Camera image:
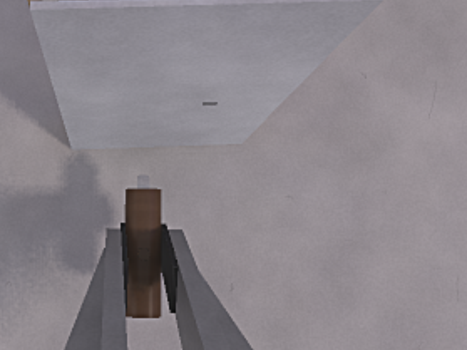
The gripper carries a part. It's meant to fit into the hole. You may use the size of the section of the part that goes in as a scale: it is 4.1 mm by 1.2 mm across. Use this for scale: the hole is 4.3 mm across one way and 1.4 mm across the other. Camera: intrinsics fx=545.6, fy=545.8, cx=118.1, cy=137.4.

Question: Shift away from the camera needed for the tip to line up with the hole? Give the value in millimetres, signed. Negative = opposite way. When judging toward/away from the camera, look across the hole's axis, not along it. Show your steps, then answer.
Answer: Tip at [143, 175], hole at [209, 103]
Gap along the axis ≈ 18.6 mm
Pushed straight in, it lands at [140, 121]
Its miss has a component of 12.5 px farther from the camera
Scale that way ≈ 0.89 px/mm
Offset = 12.5 / 0.89 = 14.0 mm
=> -14.0

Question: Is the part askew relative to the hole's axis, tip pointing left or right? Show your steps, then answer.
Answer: Tip at [143, 175]
30 mm back along its center line: [142, 269]
If it were straight, that would be at [148, 269]
The difference has a component of 5.7 px left
At about 3.16 px/mm, that's 5.7 / 3.16 = 1.8 mm
Its tail end leans asin(1.8 / 30) = 3° that way, so its tip points right
=> right

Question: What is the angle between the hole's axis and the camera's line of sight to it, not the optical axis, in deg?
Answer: 73

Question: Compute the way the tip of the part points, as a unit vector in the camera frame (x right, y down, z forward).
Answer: [0.02, -0.98, 0.21]

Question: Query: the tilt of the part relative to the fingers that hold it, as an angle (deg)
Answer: 65
